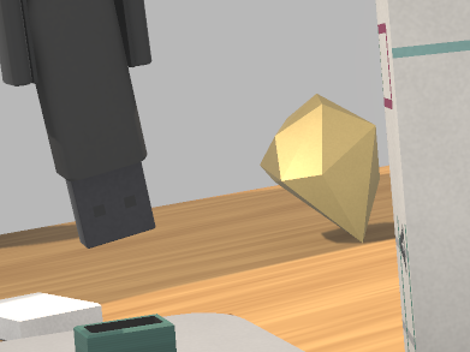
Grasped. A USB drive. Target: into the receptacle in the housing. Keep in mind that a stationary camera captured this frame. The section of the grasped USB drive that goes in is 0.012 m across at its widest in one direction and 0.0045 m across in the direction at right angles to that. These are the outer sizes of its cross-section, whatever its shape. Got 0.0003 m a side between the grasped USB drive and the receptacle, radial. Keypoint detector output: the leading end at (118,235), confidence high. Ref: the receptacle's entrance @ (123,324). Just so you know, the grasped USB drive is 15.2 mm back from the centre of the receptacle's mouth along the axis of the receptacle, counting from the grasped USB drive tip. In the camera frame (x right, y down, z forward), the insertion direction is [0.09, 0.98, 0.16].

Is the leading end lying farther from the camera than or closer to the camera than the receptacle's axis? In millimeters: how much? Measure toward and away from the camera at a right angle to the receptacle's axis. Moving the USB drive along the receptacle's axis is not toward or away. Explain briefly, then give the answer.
Leading end at (118,235), receptacle at (123,324)
Gap along the axis ≈ 15.2 mm
Pushed straight in, it lands at (125,325)
Its miss has a component of 1.4 px closer to the camera
Scale that way ≈ 1.56 px/mm
Offset = 1.4 / 1.56 = 0.9 mm
Answer: 0.9 mm closer
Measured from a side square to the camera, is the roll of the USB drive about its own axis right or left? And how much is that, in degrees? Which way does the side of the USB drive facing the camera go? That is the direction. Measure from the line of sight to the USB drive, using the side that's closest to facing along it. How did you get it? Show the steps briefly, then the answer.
Across its leading end, its midline runs from (83,246) to (152,225)
Square to the camera, that would run from (82,243) to (154,227)
So it's rolled about 14° right
Answer: 14° right
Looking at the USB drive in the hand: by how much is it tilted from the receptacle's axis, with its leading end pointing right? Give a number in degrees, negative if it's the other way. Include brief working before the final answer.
Leading end at (118,235)
30 mm back along its center line: (77,59)
If it were straight, that would be at (104,52)
The difference has a component of 26.6 px left
At about 6.3 px/mm, that's 26.6 / 6.3 = 4.2 mm
Its back end leans asin(4.2 / 30) = 8° that way, so its leading end points right
Answer: 8
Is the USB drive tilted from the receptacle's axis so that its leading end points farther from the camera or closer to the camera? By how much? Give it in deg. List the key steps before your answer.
If it were straight, the USB drive would be seen about 79° from end-on
It's seen about 72° from end-on
Its back end leans 79 - 72 = 7° closer to the camera, so its leading end points farther from the camera
Answer: 7° farther
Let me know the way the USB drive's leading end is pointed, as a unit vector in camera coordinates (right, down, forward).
[0.23, 0.94, 0.26]
